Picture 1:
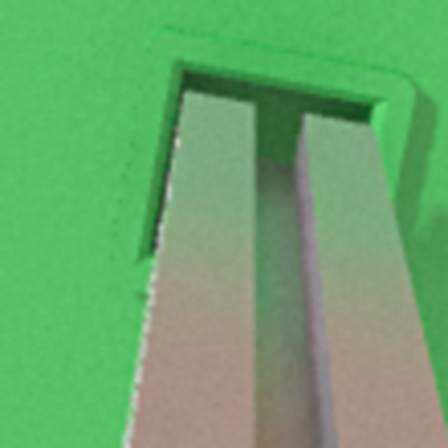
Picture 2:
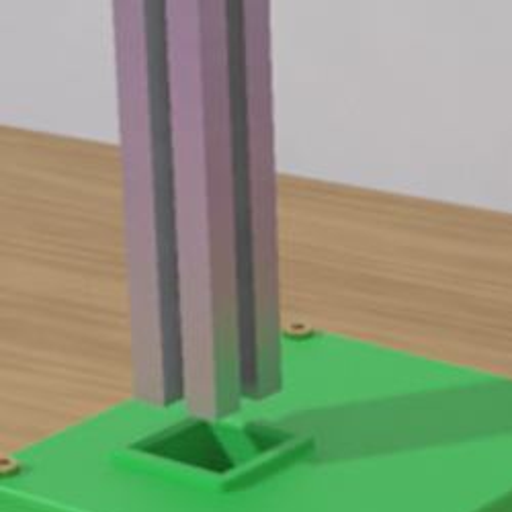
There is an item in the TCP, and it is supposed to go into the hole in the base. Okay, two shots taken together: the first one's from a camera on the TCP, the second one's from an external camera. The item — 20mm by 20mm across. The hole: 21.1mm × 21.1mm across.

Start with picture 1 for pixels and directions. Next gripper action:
It's lined up and straight, so push it straight in.
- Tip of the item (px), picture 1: (262,200)
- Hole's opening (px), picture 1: (261,183)
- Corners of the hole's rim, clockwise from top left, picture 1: (182,71), (375,107), (337,291), (148,257)
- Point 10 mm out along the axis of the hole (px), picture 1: (261,205)
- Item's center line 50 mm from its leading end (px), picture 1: (263,343)
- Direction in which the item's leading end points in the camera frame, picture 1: [-0.08, -0.26, 0.96]
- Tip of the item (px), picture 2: (208,394)
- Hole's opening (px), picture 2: (212,441)
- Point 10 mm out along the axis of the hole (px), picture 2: (210,393)
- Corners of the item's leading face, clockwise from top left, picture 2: (134,399), (202,368), (282,389), (216,422)
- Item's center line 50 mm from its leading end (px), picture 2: (197,143)
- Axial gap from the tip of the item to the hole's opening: 9.6 mm
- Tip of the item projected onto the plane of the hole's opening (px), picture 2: (211,440)
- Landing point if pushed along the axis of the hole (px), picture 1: (261,179)
